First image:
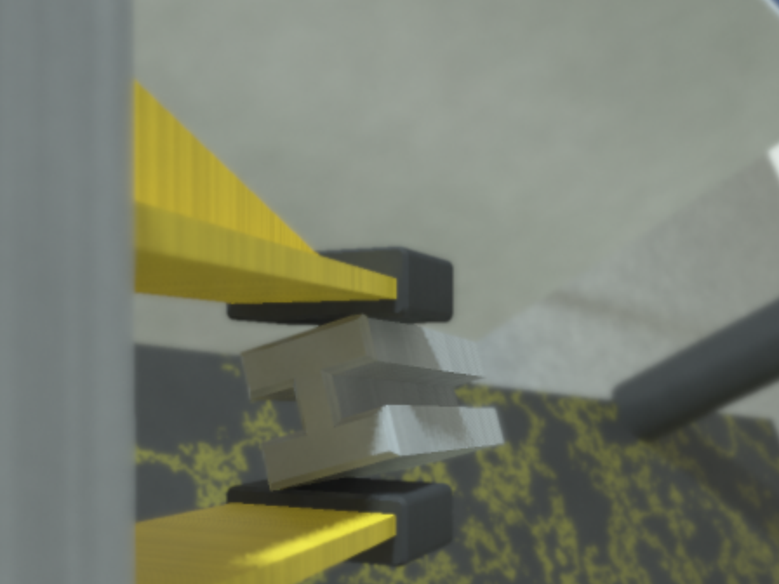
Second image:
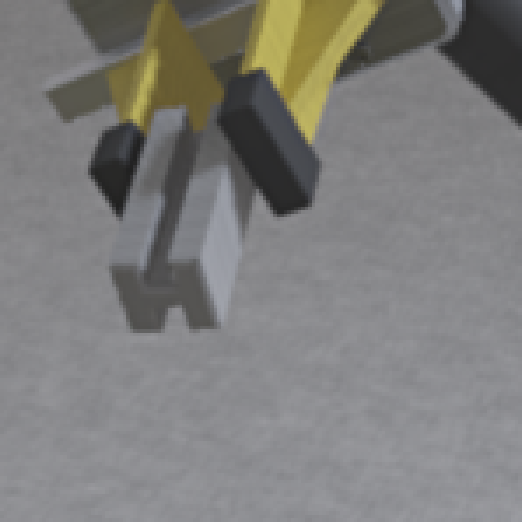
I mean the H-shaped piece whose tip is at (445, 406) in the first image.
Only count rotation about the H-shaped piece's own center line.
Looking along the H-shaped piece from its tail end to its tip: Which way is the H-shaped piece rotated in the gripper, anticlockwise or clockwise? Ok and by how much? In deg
Anticlockwise, 16 deg
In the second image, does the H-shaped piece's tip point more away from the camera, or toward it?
Toward
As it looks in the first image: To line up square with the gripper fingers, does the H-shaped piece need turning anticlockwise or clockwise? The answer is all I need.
Clockwise
